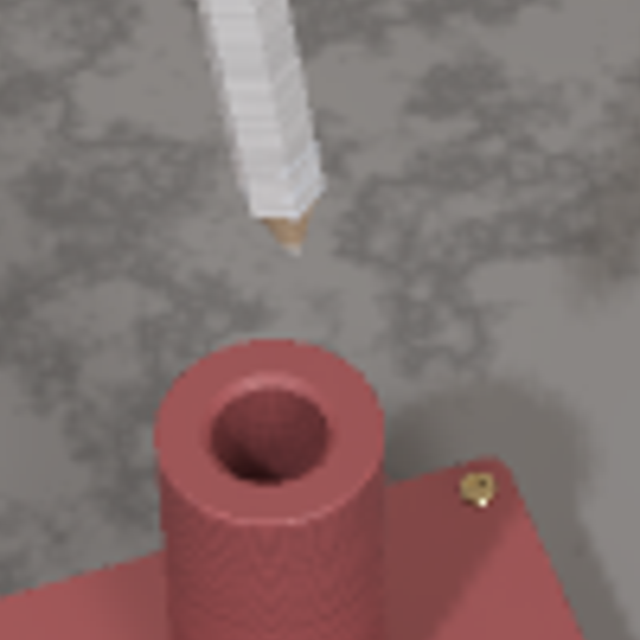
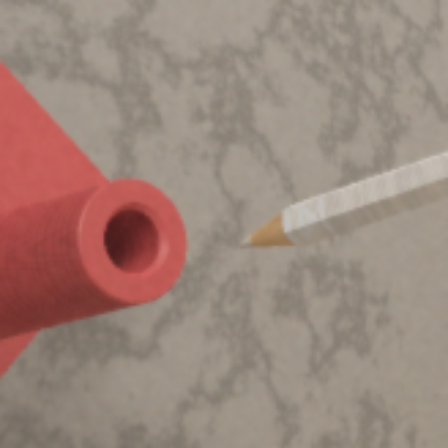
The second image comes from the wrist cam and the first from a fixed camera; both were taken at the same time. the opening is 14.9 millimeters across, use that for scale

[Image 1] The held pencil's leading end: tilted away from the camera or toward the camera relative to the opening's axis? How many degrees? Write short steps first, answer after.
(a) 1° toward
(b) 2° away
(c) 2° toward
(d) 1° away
Leading end at (294, 253)
30 mm back along its center line: (263, 100)
If it were straight, that would be at (289, 89)
The difference has a component of 8.4 px toward the camera
At about 6.73 px/mm, that's 8.4 / 6.73 = 1.2 mm
Its back end leans asin(1.2 / 30) = 2° that way, so its leading end points away from the camera
Final answer: b
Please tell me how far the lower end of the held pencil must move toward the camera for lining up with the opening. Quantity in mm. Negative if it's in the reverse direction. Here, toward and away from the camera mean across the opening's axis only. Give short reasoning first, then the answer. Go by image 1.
Image 1: leading end at (294, 253), opening at (269, 429)
Image 2: leading end at (241, 244), opening at (137, 239)
Let g be the gap along the axis, d the offset away from image 1's camera, and s the offset to the right in image 1
s ≈ 3.9 mm
In image 1 it looks 21.0 mm out along the axis: 0.59 g + 0.8 d = 21.0
In image 2 it looks 7.0 mm across the axis (down is positive): 0.96 d + 0.27 s = 7.0
Solving: g = 27.2 mm, d = 6.2 mm
Final answer: 6.2
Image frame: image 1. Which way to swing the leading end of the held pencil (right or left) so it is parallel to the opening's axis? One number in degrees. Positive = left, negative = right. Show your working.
Leading end at (294, 253)
30 mm back along its center line: (263, 100)
If it were straight, that would be at (289, 89)
The difference has a component of 27.2 px left
At about 8.69 px/mm, that's 27.2 / 8.69 = 3.1 mm
Its back end leans asin(3.1 / 30) = 6° that way, so its leading end points right
Final answer: 6
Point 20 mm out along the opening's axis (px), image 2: (213, 219)
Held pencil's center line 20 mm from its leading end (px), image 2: (324, 216)
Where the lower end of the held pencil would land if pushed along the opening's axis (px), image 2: (137, 271)
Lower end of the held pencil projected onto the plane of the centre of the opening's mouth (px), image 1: (298, 388)
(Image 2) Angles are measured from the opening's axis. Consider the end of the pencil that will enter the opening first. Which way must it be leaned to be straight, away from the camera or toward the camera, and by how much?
Away from the camera, 5°
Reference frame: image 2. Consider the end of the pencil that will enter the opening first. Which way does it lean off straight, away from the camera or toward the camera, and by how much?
Toward the camera, 5°
